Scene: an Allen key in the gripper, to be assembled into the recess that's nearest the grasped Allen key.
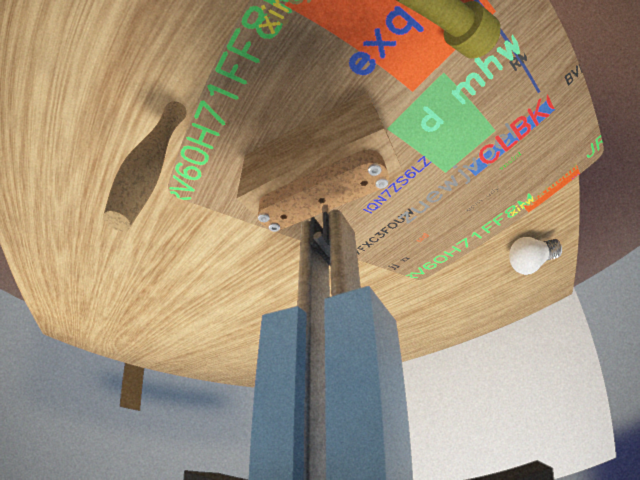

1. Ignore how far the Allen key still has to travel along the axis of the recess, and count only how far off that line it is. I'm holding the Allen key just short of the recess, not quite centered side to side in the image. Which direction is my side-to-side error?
Rightward.

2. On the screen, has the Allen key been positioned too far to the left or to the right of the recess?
It has been positioned too far to the right.

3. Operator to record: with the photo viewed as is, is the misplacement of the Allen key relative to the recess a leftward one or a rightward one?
Rightward

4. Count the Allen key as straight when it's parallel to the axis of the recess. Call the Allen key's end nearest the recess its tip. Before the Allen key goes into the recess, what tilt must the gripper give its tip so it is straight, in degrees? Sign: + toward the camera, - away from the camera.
+10°

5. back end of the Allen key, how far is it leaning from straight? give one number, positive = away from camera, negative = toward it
-10°

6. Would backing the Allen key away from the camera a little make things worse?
No

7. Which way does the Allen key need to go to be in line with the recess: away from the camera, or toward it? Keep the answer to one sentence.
It needs to go away from the camera.
